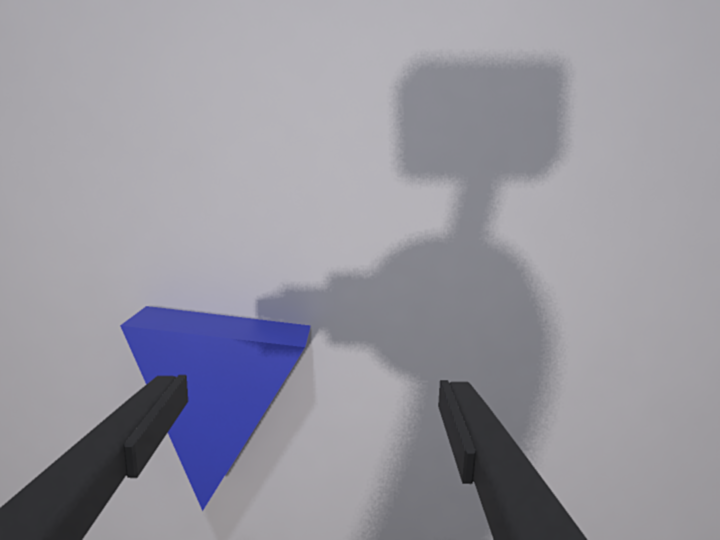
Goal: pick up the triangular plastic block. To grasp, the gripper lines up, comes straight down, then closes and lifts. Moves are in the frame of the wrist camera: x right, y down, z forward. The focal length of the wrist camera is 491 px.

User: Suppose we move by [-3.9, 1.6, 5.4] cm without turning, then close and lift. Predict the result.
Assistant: It's held firmly, and lifts cleanly.

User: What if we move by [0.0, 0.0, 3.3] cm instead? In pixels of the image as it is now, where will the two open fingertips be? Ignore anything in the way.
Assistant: [223, 363] and [422, 367]

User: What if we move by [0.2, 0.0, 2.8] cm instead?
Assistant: [225, 366] and [430, 370]
